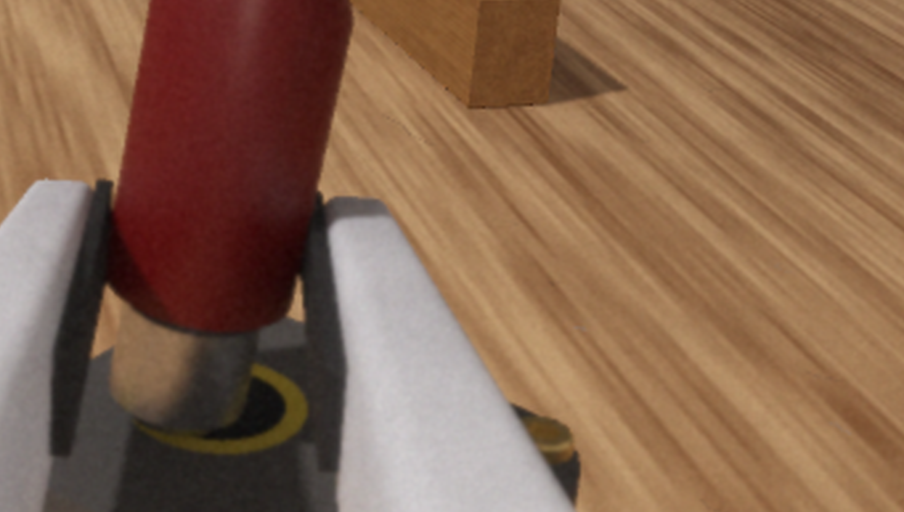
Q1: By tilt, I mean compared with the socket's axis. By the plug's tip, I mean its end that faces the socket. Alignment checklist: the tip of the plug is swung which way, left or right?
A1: left
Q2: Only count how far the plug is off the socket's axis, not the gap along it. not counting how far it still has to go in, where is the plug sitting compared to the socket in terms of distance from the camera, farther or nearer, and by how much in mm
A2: nearer, 3.1 mm
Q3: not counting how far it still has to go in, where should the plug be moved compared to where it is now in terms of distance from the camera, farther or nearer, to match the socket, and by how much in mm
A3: farther, 3.1 mm
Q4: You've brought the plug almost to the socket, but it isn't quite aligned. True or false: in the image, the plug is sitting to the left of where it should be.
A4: True
